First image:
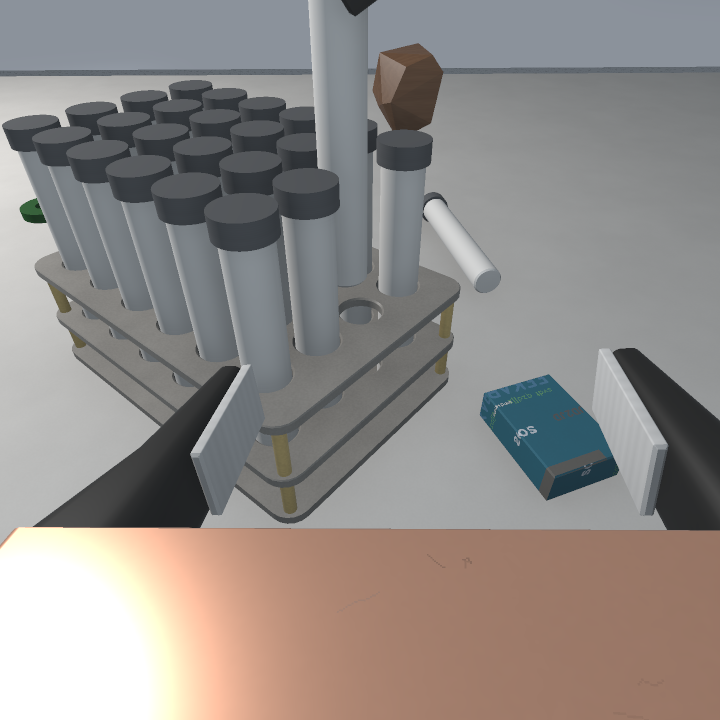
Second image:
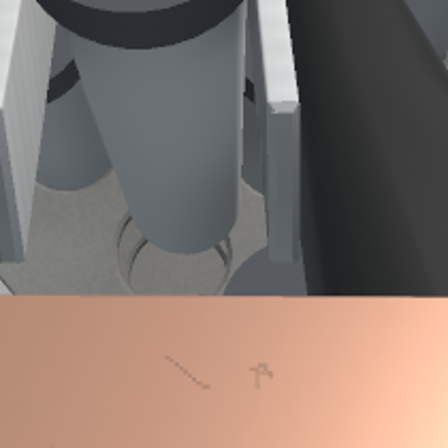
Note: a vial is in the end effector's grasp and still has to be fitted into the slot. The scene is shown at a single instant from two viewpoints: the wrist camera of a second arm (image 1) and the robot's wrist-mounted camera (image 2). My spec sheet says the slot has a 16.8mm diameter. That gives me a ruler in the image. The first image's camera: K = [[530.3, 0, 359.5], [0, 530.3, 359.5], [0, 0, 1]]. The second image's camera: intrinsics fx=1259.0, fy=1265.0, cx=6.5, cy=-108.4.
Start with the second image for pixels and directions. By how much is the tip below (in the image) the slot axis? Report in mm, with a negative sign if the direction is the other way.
-5.1
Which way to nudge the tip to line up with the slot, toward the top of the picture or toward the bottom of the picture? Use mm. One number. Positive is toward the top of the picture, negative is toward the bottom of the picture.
-5.1
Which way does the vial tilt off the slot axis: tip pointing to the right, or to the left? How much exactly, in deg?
0°
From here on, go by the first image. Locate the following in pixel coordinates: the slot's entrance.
x=360, y=310
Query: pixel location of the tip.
x=345, y=277
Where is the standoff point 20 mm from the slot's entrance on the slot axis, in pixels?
x=360, y=264
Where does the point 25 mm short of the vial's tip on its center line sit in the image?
x=343, y=213
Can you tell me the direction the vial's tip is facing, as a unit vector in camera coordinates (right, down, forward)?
[0.01, 0.77, 0.64]
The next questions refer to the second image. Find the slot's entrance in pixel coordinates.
x=171, y=251
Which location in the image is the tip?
x=183, y=198
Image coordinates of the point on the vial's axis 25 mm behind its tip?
x=177, y=156
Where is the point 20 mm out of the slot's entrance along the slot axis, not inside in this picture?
x=165, y=227
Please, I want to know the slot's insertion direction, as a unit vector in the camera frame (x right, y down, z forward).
[0.16, 0.42, 0.89]
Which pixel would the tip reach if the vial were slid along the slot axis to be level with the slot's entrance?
x=187, y=217
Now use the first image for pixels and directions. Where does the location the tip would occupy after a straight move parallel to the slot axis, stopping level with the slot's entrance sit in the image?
x=346, y=308
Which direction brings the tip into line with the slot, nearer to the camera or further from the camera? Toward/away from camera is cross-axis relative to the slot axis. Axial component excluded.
nearer
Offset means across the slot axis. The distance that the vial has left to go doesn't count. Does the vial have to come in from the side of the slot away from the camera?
Yes
